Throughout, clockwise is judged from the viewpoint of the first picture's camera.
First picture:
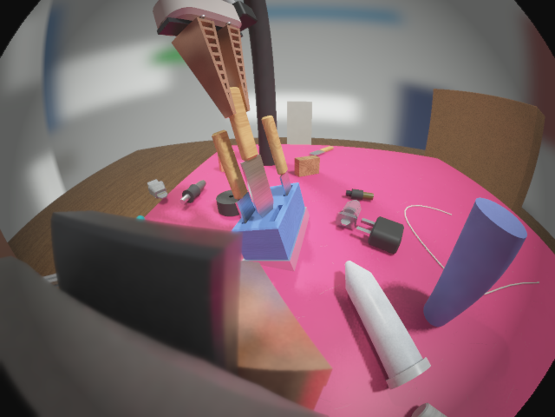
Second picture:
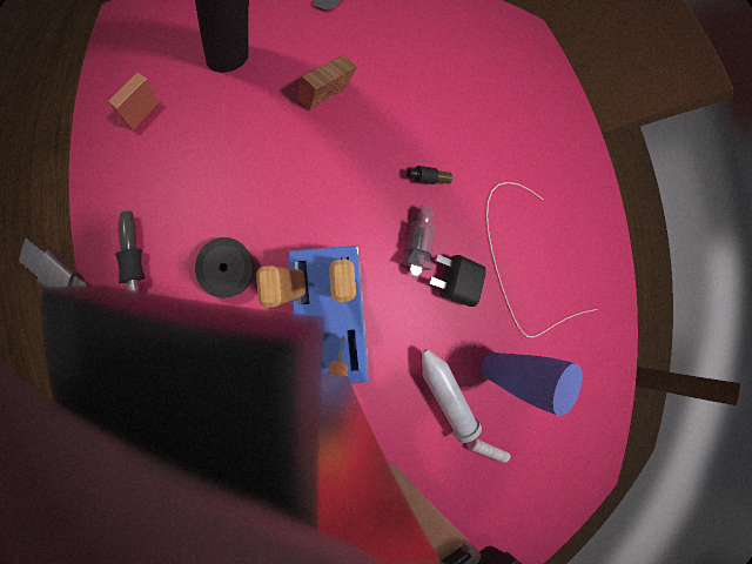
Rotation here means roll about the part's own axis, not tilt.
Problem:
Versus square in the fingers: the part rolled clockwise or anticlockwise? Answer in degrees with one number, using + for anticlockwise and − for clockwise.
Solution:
-5
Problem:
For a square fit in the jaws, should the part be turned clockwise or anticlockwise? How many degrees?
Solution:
anticlockwise, 5 degrees
